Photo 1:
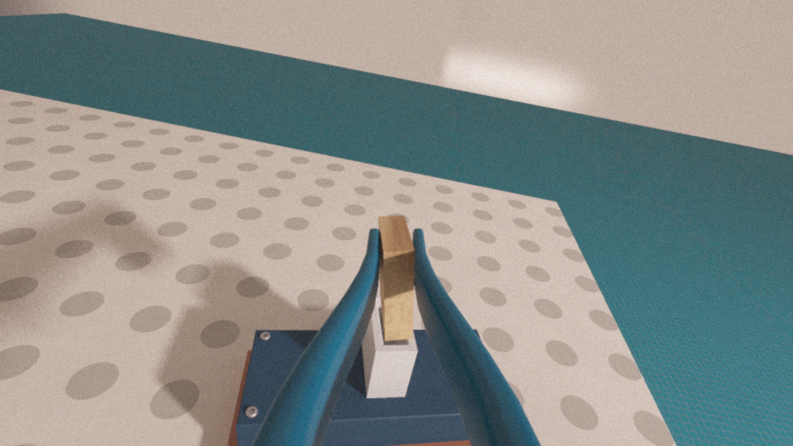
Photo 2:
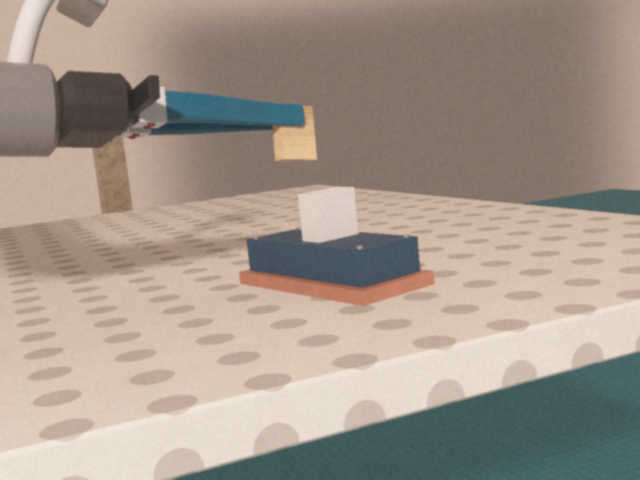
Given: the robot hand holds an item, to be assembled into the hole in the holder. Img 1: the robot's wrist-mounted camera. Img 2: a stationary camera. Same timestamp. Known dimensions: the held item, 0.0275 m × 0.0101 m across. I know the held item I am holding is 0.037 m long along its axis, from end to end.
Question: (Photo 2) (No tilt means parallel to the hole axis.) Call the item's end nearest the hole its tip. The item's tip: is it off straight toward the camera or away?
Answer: Toward, by 11°.
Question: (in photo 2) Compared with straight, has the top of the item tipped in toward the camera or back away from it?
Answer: It has tipped 11 degrees back away from the camera.
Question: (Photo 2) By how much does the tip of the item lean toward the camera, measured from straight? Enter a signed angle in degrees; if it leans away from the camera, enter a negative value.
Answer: 11°
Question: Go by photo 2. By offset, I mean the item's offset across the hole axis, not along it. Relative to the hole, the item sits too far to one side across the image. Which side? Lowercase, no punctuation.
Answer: left
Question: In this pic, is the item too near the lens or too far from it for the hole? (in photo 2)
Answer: Too near
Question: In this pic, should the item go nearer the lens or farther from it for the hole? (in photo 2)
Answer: Farther
